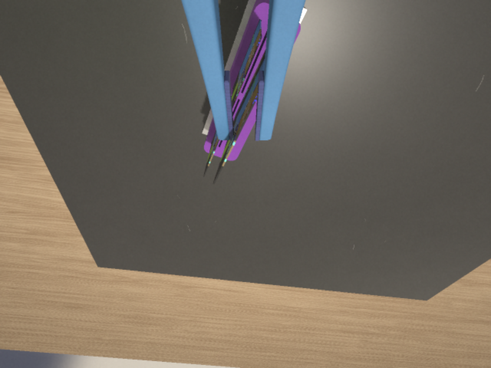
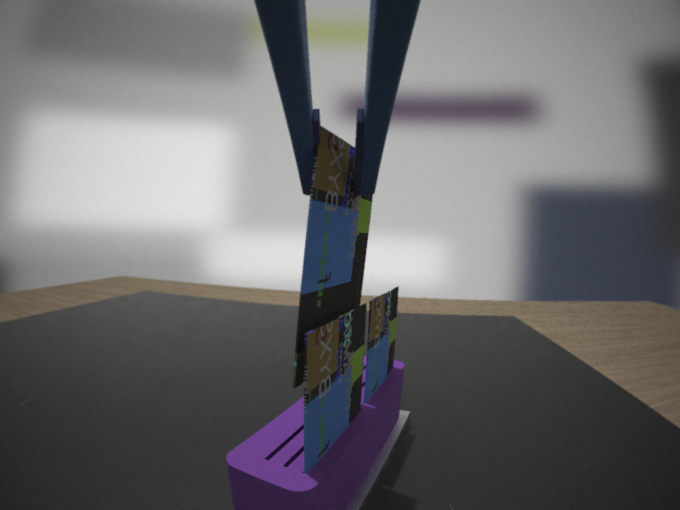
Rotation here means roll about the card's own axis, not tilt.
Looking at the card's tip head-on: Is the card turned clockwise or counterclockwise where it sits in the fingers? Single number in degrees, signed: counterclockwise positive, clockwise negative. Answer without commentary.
24
